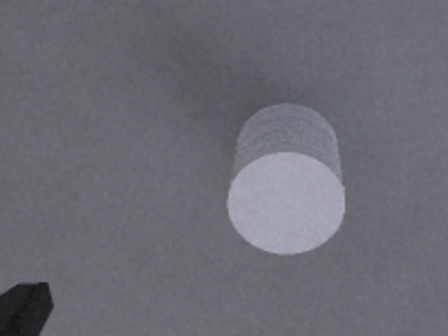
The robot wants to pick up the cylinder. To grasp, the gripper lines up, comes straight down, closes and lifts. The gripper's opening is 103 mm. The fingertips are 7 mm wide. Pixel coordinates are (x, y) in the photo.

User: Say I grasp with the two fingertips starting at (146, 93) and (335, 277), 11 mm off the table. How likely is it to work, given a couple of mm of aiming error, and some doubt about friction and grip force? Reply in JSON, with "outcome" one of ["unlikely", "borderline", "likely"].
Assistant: {"outcome": "unlikely"}
